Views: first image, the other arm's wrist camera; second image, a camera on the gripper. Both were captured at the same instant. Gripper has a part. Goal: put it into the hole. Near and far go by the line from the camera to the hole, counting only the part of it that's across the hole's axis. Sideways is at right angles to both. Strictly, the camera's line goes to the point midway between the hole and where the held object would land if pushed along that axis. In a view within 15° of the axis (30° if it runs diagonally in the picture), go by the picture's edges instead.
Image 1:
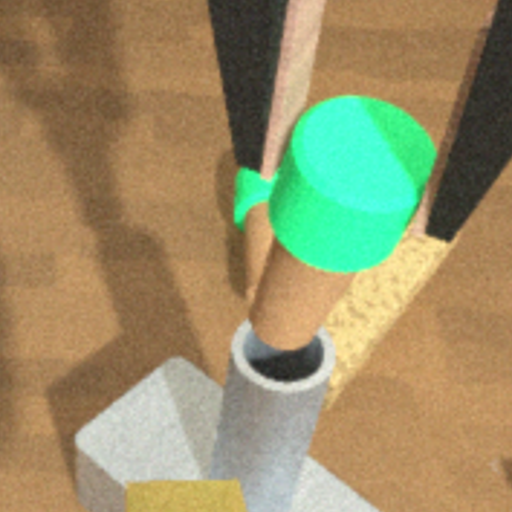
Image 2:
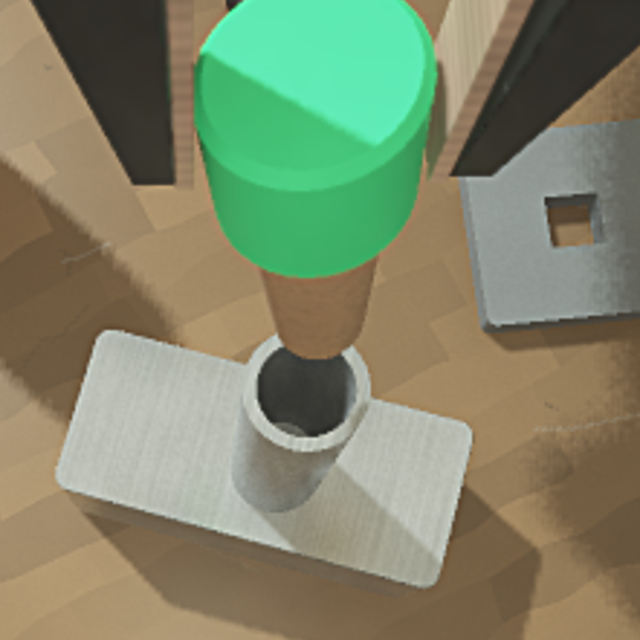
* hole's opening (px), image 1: (283, 349)
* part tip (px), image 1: (283, 320)
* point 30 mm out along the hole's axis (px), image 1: (313, 224)
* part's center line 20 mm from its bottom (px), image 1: (319, 245)
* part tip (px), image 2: (318, 317)
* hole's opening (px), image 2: (306, 388)
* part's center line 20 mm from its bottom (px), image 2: (315, 225)
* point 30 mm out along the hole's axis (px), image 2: (343, 292)
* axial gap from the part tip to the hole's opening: 13 mm
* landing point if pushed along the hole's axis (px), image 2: (305, 355)
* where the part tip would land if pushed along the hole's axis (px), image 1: (271, 368)

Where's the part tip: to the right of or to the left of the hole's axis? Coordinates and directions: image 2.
left

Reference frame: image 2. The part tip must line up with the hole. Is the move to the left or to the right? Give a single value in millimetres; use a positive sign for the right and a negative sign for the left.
2

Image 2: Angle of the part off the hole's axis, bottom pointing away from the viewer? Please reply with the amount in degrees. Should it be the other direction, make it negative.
0

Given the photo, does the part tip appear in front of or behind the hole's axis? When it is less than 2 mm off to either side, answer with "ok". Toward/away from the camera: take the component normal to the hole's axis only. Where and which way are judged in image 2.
behind

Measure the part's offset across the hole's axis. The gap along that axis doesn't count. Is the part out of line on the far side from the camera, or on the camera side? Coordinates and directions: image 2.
On the far side from the camera, 4 mm.
